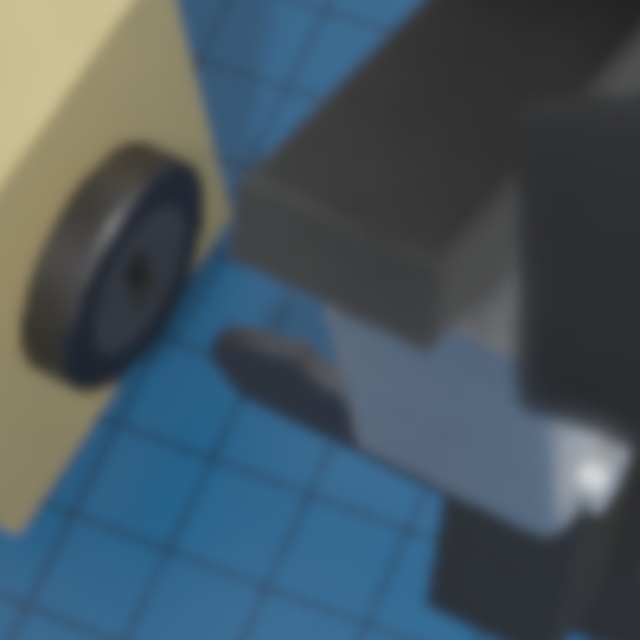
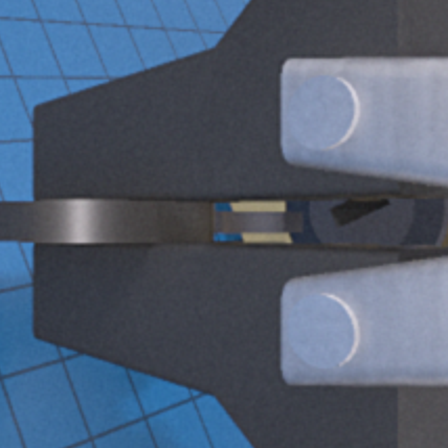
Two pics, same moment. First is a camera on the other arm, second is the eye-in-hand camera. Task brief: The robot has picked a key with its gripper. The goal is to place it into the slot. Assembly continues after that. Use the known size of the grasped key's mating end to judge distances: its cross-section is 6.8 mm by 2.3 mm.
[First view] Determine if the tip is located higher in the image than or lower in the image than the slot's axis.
Lower

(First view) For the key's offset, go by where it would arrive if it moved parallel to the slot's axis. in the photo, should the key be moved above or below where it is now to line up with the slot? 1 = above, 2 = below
1

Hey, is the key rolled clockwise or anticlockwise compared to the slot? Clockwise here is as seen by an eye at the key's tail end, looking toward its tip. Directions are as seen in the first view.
Clockwise

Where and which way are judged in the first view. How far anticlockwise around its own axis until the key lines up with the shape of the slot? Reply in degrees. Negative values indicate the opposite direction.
23

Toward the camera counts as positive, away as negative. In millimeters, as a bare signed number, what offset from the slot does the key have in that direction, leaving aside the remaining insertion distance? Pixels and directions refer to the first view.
-4.4

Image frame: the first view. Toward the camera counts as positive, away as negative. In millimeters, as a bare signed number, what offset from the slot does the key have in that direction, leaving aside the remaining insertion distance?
-4.4
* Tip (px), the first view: (217, 341)
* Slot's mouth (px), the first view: (139, 280)
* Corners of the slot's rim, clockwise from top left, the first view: (141, 246), (155, 288), (138, 313), (123, 272)
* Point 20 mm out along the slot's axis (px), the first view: (361, 388)
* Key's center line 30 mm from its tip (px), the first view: (555, 504)
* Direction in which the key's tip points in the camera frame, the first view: [-0.87, -0.38, 0.32]
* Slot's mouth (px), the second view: (359, 206)
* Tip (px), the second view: (294, 222)
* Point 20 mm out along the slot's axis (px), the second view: (255, 204)
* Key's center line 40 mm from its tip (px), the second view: (28, 221)
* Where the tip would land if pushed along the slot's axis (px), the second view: (325, 222)
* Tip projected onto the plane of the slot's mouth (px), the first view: (149, 307)

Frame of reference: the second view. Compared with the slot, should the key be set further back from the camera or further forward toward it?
Further forward

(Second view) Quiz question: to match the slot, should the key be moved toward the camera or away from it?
Toward it

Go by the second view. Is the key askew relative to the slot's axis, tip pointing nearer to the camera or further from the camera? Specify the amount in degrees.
0 degrees
